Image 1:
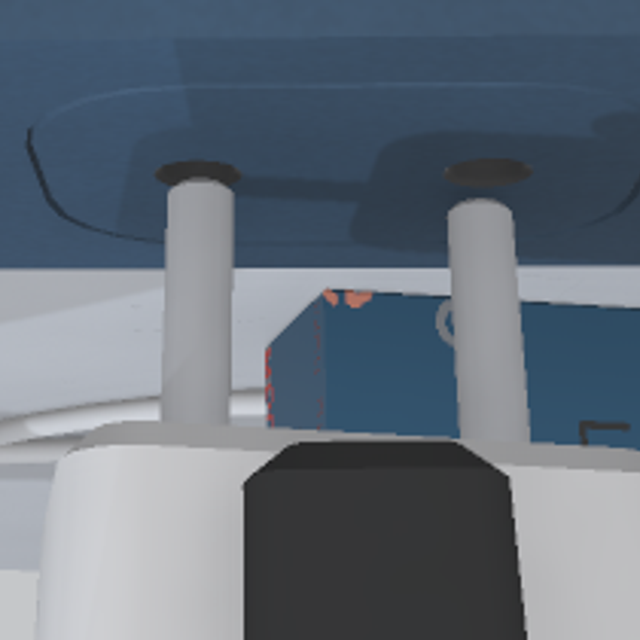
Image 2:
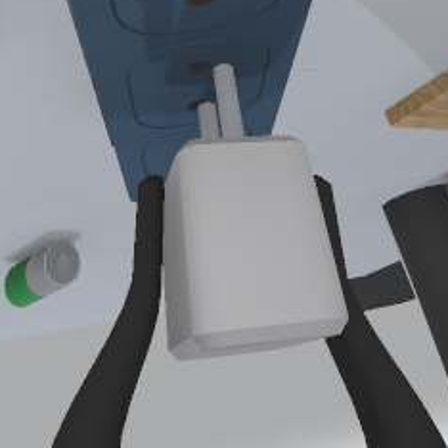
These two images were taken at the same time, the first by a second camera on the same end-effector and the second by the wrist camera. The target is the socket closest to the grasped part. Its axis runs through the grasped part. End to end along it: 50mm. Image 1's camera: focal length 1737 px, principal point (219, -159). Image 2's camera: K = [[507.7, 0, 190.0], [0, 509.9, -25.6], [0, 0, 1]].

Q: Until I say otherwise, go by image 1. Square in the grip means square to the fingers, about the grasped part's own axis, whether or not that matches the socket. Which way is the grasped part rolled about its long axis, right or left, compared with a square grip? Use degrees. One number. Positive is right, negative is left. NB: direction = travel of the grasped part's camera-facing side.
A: +10
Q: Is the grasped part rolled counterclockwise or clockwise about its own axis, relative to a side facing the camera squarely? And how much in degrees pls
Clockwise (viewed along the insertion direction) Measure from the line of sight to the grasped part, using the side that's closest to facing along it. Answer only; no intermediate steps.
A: 12° clockwise
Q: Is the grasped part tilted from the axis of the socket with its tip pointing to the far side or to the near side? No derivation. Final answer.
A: far side
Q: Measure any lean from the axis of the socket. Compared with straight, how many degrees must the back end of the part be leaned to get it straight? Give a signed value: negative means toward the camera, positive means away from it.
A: +5°
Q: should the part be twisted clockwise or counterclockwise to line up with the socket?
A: counterclockwise
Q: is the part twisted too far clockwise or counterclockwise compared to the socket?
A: clockwise
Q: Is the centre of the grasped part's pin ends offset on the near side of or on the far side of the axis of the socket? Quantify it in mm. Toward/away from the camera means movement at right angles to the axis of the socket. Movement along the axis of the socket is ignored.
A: 3.4 mm to the far side
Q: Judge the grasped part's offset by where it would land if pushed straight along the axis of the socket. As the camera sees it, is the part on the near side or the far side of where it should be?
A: the far side
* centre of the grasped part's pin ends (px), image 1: (341, 198)
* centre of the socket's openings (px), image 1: (342, 174)
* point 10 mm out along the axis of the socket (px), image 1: (347, 327)
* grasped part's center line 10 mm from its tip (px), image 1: (344, 345)
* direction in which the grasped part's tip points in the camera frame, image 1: [0.02, -0.83, 0.56]
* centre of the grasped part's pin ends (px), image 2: (213, 87)
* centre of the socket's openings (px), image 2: (199, 87)
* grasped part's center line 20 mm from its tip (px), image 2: (226, 173)
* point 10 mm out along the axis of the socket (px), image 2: (208, 127)
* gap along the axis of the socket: 0.5 mm
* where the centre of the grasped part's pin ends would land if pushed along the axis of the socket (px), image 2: (213, 85)
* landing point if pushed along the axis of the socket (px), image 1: (340, 190)
